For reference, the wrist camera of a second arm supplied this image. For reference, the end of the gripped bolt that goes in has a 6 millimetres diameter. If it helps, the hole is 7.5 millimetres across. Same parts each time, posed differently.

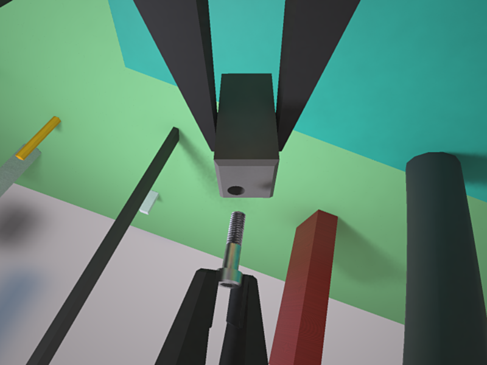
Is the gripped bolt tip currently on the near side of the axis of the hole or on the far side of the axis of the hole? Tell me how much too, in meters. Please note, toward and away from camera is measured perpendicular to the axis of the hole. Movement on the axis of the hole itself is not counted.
0.0000 m
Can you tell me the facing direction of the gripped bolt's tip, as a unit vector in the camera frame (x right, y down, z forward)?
[0.13, -0.80, 0.59]

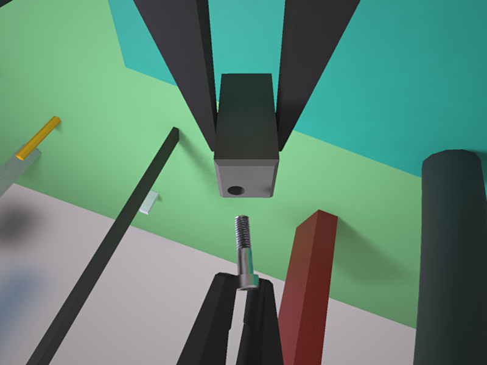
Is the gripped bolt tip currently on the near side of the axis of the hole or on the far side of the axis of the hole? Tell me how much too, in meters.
far side, 0.0029 m
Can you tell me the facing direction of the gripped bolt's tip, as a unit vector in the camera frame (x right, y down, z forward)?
[-0.06, -0.85, 0.52]

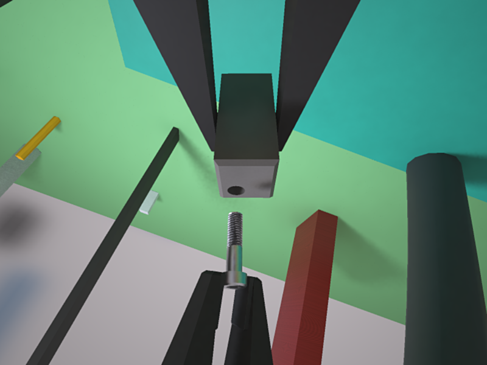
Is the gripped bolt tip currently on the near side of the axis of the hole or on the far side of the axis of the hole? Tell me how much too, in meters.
0.0000 m
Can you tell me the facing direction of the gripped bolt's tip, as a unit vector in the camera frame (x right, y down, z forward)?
[0.01, -0.84, 0.55]

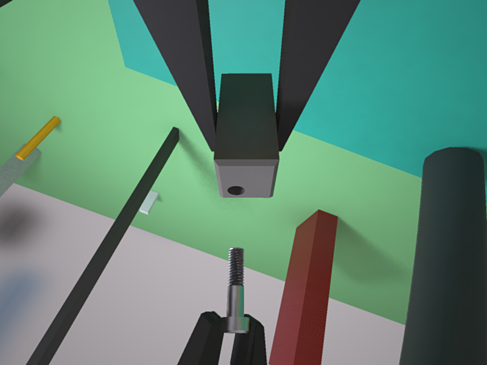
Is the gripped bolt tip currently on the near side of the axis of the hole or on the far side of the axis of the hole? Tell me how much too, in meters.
far side, 0.0029 m
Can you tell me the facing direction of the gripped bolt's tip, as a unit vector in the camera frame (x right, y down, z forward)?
[0.01, -0.84, 0.55]

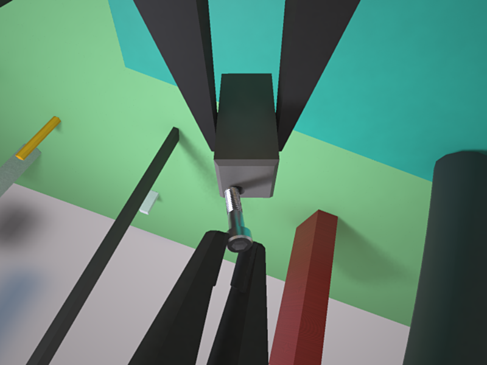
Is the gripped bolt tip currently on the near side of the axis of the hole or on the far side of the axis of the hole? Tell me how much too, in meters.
near side, 0.0014 m
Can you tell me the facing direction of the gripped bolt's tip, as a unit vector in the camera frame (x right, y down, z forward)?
[-0.13, -0.62, 0.77]

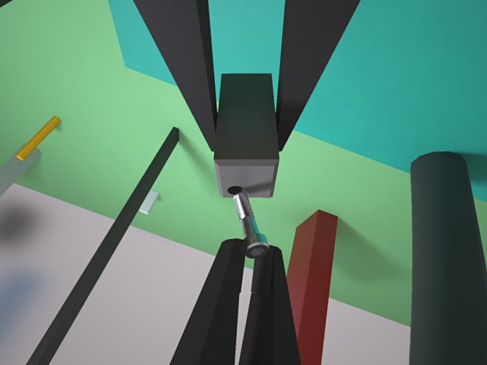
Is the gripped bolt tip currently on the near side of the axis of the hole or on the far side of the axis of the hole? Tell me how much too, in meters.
far side, 0.0009 m
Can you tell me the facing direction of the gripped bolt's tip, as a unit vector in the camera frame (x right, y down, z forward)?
[-0.22, -0.65, 0.73]

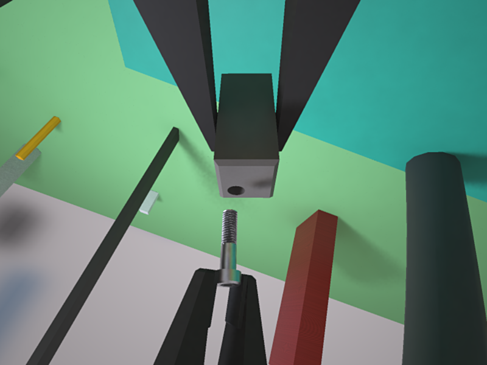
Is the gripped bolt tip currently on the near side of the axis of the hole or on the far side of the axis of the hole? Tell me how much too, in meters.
near side, 0.0012 m
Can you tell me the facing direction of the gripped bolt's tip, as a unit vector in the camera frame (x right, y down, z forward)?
[0.01, -0.84, 0.55]

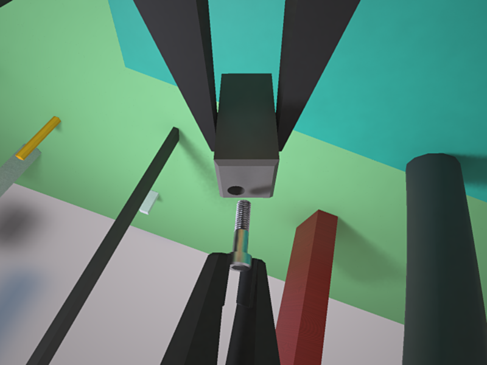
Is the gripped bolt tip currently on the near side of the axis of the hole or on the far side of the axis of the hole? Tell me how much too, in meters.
far side, 0.0022 m
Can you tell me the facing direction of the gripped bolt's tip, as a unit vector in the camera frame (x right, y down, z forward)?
[0.08, -0.80, 0.59]
